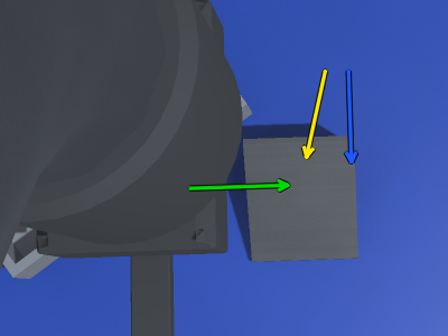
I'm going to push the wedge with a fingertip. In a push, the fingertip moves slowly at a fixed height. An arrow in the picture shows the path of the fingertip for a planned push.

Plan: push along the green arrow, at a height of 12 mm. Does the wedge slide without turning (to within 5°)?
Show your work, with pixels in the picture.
The push goes from [190, 188] to [287, 185].
In the picture, it goes mostly right.
The center of mass is at [302, 186].
The push's line passes through the center of mass.
Pushing right, through the center of mass, slides it with almost no turn.
Answer: Yes.
